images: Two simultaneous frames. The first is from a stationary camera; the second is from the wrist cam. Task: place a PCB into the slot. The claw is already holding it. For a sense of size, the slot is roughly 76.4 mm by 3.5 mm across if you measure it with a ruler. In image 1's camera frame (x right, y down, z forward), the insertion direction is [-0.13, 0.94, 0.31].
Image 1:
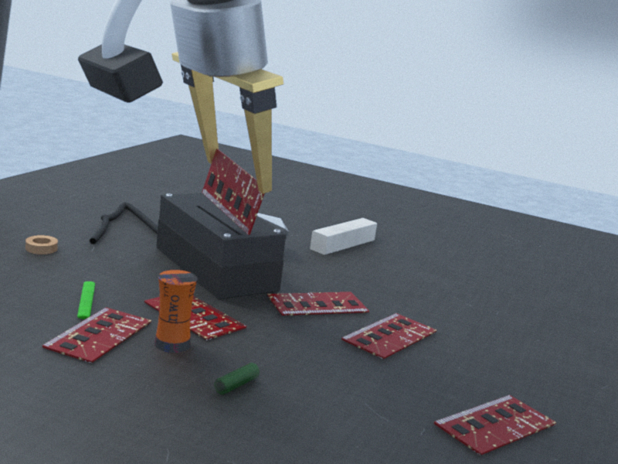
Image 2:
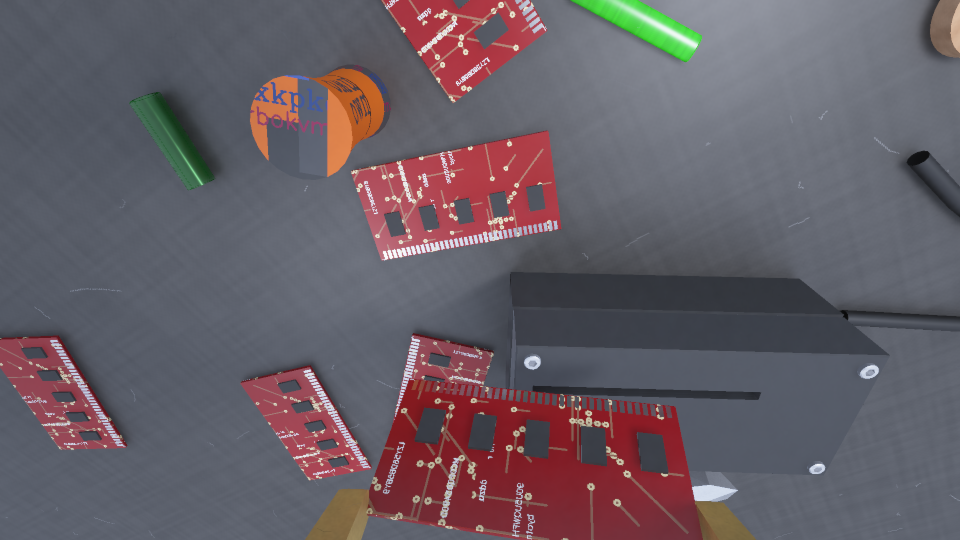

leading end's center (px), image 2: (536, 393)

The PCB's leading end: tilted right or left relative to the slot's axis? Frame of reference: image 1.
left

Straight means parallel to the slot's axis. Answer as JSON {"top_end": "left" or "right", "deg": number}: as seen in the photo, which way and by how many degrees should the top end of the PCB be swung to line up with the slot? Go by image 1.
{"top_end": "left", "deg": 13}
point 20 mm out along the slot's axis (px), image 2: (665, 440)
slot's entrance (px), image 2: (645, 392)
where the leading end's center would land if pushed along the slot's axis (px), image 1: (222, 237)

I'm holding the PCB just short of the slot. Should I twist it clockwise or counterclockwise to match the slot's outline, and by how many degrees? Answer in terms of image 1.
Clockwise, 2 degrees.

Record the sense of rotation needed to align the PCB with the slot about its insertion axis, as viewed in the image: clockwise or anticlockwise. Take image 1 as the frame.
clockwise
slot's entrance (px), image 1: (218, 219)
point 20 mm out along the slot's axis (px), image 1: (220, 196)

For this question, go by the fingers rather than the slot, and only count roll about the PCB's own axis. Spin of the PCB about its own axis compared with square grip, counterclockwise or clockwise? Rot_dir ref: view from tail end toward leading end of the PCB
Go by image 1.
counterclockwise
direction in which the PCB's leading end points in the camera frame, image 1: [-0.34, 0.89, 0.31]
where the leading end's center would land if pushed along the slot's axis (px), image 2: (531, 348)

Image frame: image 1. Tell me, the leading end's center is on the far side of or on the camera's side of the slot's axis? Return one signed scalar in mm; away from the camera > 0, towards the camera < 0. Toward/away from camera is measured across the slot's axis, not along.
-43.1
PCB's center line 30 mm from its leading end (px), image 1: (237, 177)
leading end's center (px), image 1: (224, 213)
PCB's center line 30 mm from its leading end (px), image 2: (527, 500)
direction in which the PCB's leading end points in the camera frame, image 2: [0.16, -0.61, 0.78]

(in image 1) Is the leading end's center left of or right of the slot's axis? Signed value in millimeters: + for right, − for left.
4.7

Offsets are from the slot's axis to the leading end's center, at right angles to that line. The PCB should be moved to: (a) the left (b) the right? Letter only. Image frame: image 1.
a

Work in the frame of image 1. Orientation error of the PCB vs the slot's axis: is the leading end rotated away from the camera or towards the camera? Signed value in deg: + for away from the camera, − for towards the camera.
2

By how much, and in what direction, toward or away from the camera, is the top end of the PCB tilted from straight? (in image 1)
2° toward the camera

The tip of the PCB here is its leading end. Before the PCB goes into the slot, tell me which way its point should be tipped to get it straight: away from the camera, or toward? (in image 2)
Away
